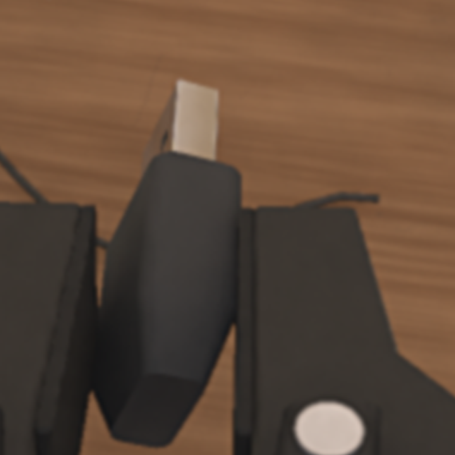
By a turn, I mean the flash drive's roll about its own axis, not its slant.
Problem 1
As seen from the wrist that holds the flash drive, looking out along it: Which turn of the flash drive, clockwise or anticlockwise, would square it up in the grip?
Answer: Anticlockwise

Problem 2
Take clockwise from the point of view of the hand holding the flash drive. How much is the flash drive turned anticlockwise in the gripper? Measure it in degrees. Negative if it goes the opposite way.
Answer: -19
